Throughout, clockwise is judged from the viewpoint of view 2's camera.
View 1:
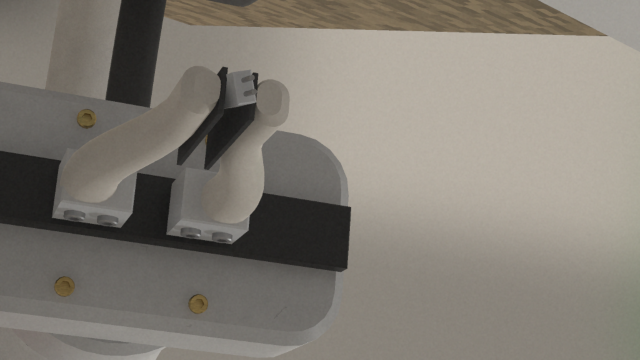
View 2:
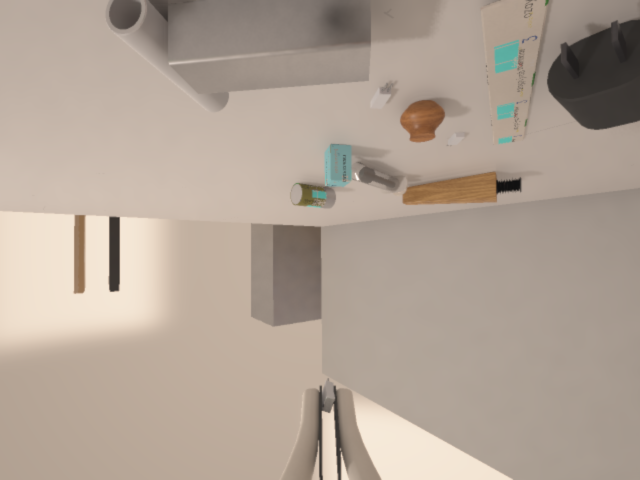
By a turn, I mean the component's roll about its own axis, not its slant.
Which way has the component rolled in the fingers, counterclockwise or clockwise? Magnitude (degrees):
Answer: Clockwise, 18 degrees
